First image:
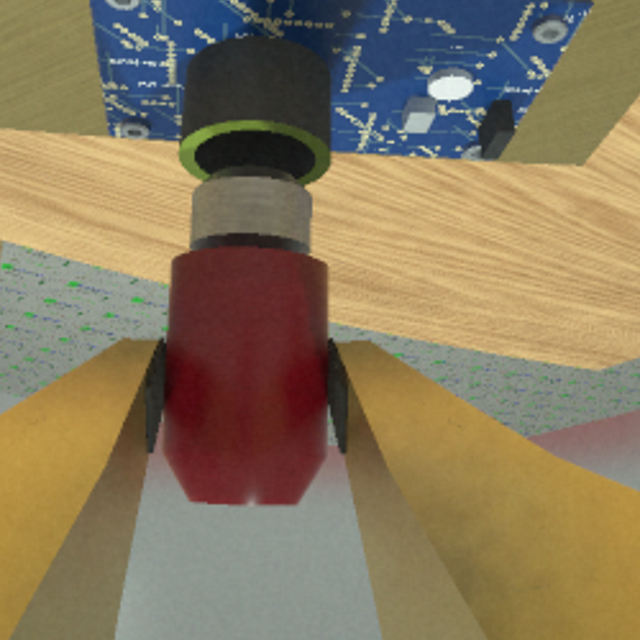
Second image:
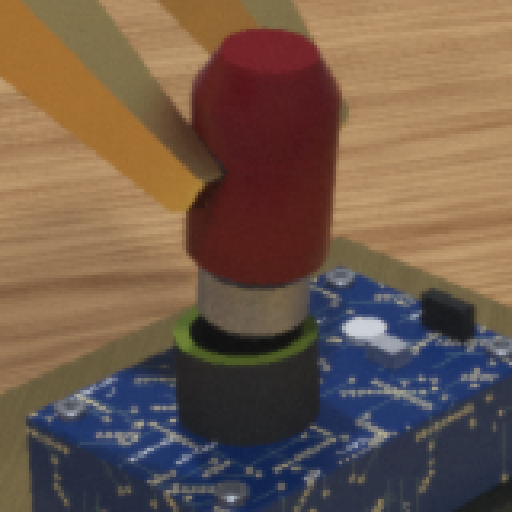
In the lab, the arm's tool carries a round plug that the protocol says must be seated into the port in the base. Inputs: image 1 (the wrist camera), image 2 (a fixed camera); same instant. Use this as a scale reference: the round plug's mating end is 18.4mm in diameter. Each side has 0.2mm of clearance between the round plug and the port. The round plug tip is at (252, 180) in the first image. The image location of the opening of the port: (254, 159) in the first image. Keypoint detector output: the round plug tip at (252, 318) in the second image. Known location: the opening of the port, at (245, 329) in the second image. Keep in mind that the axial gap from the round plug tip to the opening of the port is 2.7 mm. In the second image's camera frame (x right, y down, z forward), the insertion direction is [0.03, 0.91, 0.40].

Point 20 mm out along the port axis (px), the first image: (250, 281)
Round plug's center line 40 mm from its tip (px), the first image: (244, 440)
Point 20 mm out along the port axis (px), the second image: (241, 220)
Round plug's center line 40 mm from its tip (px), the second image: (266, 102)
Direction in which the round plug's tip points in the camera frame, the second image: [-0.06, 0.88, 0.47]
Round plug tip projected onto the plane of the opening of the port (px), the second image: (252, 333)
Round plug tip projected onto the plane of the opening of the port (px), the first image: (253, 164)
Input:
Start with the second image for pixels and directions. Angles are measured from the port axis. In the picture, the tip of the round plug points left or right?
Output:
left
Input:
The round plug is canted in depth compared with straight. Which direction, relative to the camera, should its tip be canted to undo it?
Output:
Toward the camera
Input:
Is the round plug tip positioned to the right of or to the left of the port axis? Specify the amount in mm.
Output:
Right, 1.1 mm
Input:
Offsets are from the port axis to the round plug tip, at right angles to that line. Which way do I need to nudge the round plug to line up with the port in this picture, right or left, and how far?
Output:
Left, 1.1 mm
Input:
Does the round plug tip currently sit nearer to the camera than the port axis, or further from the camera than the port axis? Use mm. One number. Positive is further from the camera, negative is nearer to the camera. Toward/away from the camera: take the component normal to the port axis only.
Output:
-1.4
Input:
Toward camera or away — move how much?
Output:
1.4 mm away from the camera.
